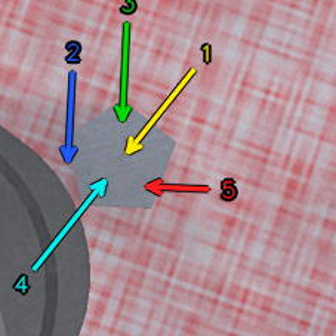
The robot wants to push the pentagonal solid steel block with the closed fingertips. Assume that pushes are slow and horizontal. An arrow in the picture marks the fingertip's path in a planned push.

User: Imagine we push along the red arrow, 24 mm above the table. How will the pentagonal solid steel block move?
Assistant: It slides, and turns clockwise by about 15° (seen from above).
